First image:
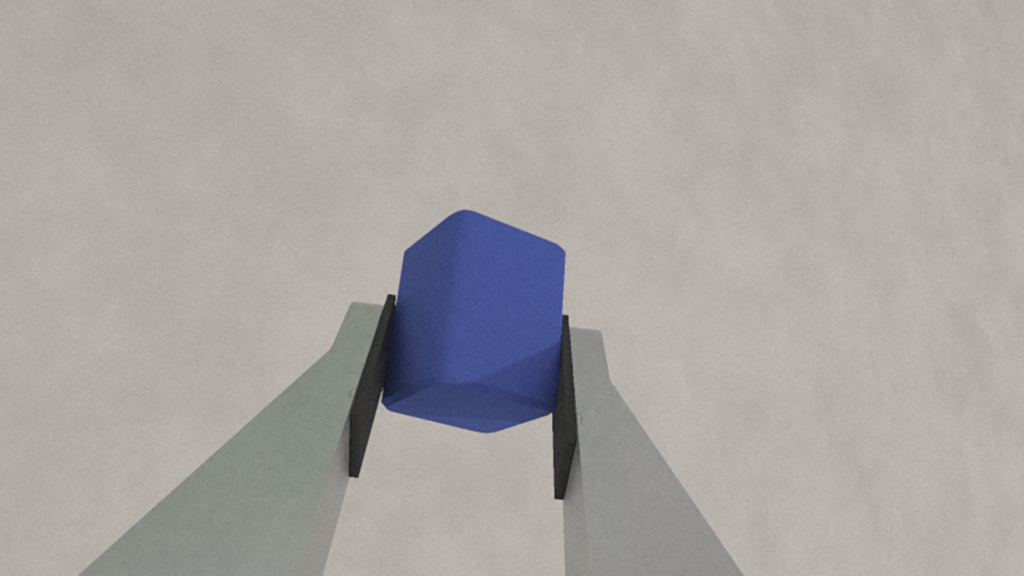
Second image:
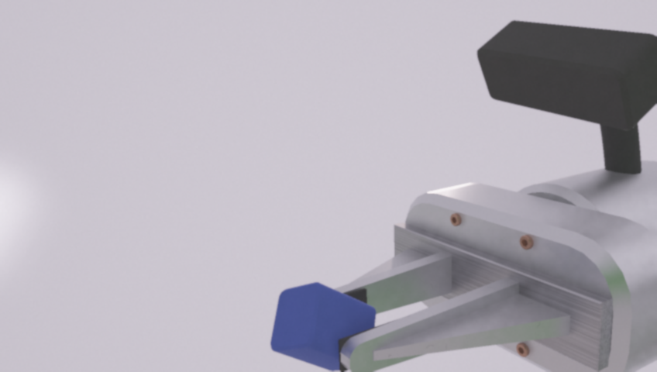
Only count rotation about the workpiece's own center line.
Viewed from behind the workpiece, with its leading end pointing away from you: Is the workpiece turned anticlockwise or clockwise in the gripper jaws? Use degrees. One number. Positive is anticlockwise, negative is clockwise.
-28.4
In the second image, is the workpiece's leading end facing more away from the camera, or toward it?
Toward
